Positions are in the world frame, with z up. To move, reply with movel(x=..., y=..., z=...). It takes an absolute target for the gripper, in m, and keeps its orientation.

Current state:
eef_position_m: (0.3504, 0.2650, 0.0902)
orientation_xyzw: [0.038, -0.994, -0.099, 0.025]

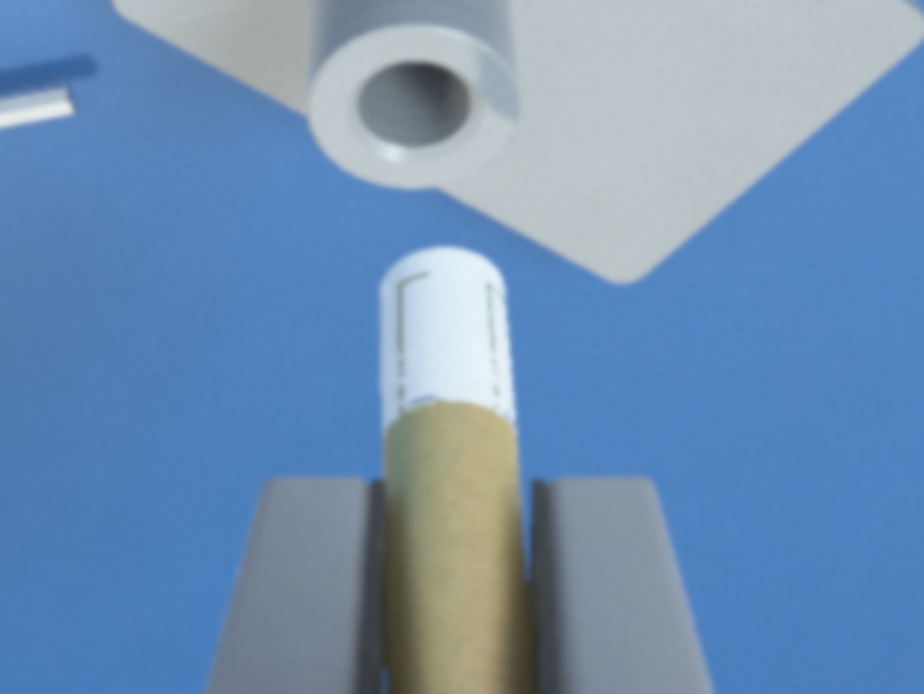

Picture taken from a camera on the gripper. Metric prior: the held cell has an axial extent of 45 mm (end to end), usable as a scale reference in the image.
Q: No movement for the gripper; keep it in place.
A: movel(x=0.3504, y=0.2650, z=0.0902)

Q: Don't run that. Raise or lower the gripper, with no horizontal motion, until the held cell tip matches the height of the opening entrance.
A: movel(x=0.3504, y=0.2650, z=0.0676)
